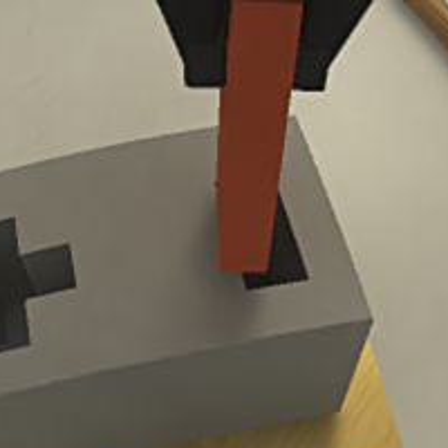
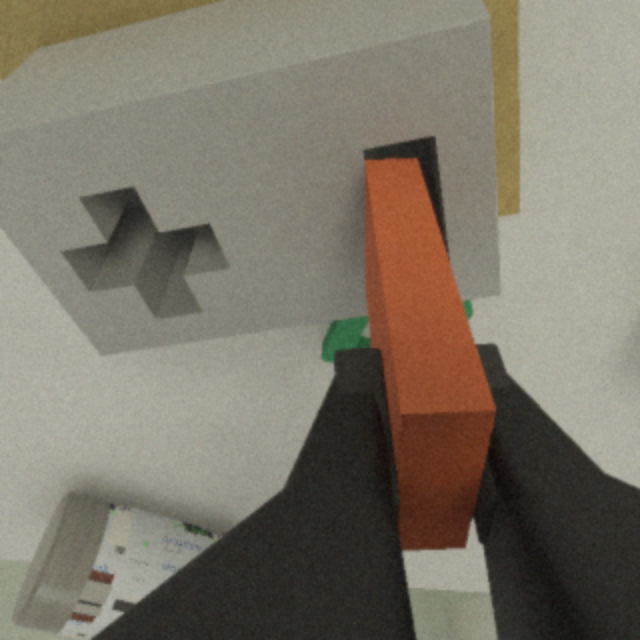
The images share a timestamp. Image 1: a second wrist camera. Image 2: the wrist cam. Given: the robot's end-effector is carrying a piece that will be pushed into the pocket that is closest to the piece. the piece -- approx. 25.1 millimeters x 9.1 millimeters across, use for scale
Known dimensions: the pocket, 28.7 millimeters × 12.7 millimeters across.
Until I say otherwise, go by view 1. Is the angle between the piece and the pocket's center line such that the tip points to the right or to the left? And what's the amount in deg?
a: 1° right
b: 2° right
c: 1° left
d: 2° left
d
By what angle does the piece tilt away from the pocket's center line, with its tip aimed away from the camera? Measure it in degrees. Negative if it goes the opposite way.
-6
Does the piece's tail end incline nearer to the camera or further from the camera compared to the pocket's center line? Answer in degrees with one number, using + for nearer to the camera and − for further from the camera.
-6
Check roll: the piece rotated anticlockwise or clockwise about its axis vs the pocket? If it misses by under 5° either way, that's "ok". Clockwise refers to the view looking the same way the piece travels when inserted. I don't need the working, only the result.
Clockwise
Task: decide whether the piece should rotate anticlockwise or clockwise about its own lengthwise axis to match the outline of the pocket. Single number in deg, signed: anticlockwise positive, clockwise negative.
11
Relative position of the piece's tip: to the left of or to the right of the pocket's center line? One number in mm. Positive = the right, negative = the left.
-4
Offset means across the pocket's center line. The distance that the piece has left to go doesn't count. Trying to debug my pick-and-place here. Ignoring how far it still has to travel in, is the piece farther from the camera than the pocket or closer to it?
Closer
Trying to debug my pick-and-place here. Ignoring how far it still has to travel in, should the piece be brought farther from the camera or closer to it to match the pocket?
Farther
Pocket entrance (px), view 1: (260,227)
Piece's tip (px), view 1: (240,223)
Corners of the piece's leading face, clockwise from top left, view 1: (215,180), (259,181), (266,272), (218,271)
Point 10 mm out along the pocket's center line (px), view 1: (262,197)
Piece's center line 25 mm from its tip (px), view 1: (248,129)
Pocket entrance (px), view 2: (410,212)
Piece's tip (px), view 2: (388,223)
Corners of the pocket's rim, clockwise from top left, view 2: (362,149), (435,135), (450,264), (389,274)
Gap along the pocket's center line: 3 mm
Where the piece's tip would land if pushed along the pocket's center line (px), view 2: (388,215)
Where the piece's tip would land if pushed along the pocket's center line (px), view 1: (240,231)
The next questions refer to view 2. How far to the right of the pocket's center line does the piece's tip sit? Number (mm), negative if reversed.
-4
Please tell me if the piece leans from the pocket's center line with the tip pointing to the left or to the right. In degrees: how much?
3° left
